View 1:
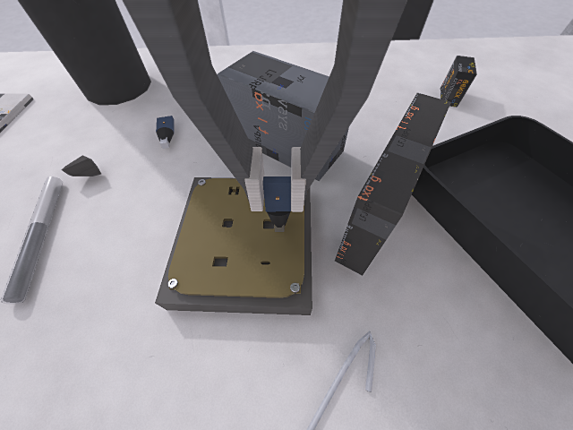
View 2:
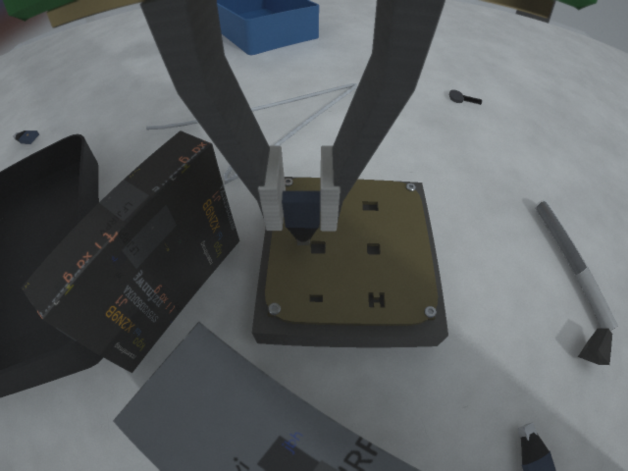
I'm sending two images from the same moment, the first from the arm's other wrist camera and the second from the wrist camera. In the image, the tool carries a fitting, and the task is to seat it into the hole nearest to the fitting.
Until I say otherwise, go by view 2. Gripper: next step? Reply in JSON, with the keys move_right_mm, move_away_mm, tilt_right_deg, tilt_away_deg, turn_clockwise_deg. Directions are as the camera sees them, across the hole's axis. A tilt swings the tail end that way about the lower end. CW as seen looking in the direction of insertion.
{"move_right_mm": 7.5, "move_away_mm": -4.2, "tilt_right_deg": 0, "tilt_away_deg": 10, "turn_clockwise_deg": 2}

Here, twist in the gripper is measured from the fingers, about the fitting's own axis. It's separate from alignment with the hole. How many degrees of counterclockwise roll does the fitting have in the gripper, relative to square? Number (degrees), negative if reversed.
0
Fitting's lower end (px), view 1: [279, 228]
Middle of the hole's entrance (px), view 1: [268, 224]
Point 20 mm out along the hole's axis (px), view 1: [266, 207]
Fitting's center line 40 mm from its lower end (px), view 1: [277, 182]
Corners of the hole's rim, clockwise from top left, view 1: [263, 219], [274, 219], [273, 228], [262, 228]
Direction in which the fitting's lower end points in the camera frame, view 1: [0.01, 0.68, 0.73]
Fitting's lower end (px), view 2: [303, 239]
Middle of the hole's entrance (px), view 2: [318, 247]
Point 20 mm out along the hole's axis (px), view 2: [318, 223]
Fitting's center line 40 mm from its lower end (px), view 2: [301, 199]
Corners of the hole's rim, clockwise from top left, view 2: [310, 240], [325, 241], [325, 253], [310, 253]
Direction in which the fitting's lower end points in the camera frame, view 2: [-0.01, 0.42, 0.91]
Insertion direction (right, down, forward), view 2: [0.00, 0.57, 0.82]
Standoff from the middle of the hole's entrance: 1 mm
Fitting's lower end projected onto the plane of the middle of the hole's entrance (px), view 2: [303, 240]
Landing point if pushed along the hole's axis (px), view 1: [279, 229]

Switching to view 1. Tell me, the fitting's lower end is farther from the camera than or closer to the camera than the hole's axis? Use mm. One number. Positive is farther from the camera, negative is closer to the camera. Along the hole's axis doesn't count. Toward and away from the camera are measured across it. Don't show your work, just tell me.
-5
